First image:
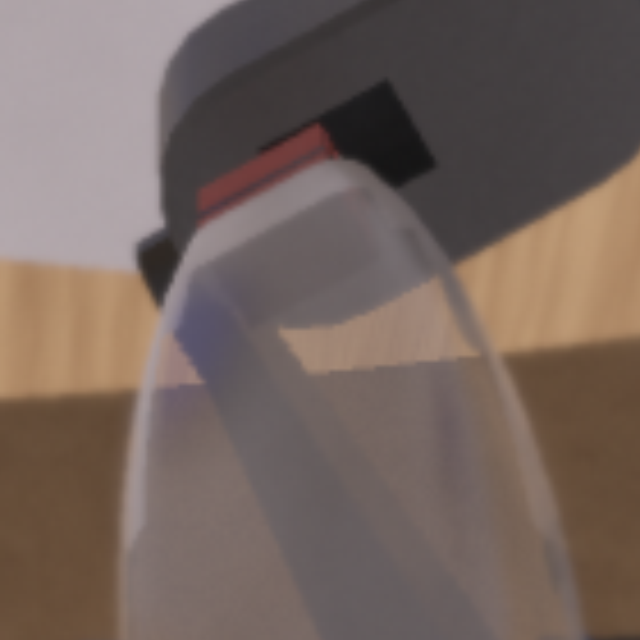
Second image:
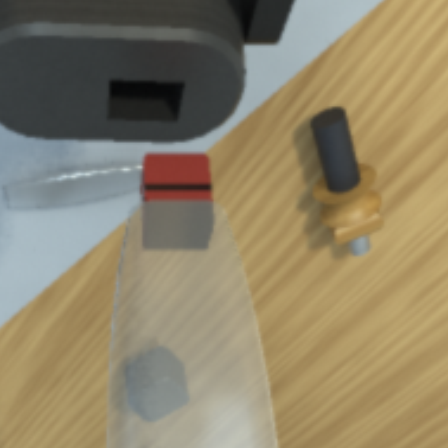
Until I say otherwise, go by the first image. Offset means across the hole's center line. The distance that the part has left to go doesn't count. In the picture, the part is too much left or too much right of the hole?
Too much left
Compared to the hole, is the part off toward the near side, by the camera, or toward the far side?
Toward the near side, 1.5 mm.
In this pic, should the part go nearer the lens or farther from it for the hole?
Farther
